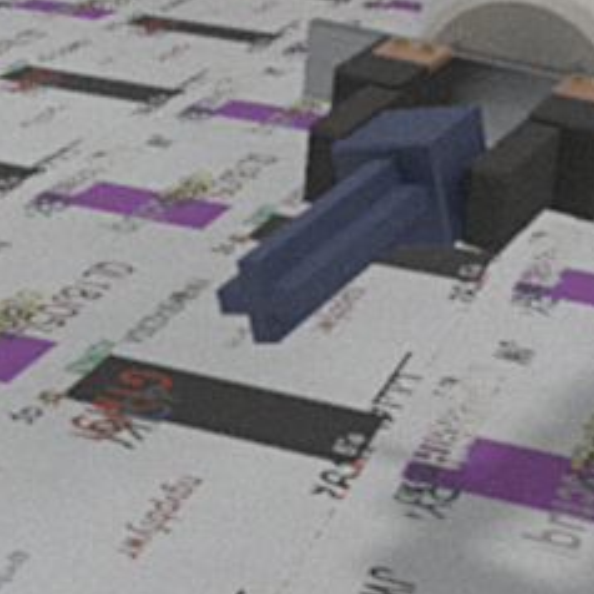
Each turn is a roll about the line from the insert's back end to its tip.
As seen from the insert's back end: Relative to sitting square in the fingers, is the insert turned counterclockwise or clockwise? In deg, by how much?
17° clockwise
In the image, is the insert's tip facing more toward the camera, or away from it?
Toward
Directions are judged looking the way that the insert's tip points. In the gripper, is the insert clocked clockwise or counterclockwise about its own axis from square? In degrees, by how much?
17° clockwise
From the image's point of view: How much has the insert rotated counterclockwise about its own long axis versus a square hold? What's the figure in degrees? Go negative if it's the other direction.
17
